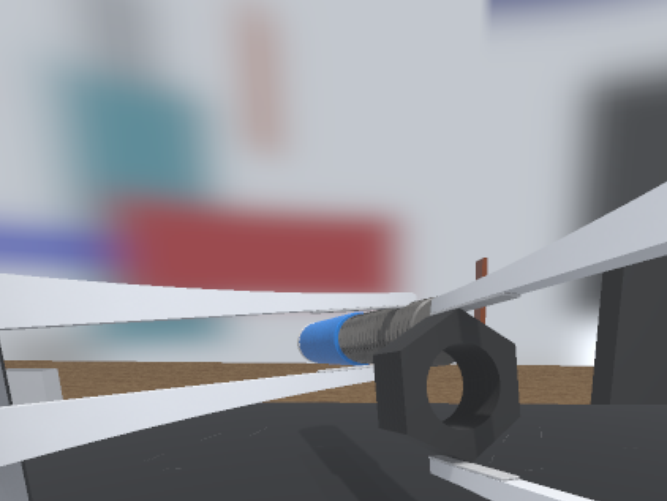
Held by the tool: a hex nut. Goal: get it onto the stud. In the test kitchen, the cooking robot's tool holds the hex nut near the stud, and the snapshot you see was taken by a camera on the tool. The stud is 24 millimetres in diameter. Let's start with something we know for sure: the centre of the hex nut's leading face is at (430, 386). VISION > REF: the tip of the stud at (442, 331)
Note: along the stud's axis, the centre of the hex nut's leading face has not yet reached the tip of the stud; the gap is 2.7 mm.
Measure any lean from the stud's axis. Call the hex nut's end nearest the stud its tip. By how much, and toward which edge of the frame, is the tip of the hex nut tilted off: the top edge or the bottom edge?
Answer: 3° toward the bottom edge
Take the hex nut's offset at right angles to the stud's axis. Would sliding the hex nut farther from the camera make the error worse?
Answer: No
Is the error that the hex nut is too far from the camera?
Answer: No
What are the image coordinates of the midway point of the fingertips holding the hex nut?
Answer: (436, 386)
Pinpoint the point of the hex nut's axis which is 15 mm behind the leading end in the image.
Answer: (455, 386)
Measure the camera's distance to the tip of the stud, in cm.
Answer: 14.6 cm
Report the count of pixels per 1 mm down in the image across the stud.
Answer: 3.0
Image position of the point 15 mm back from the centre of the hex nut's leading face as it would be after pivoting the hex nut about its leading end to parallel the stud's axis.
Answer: (455, 389)
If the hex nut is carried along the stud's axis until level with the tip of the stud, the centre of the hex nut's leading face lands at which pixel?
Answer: (426, 385)
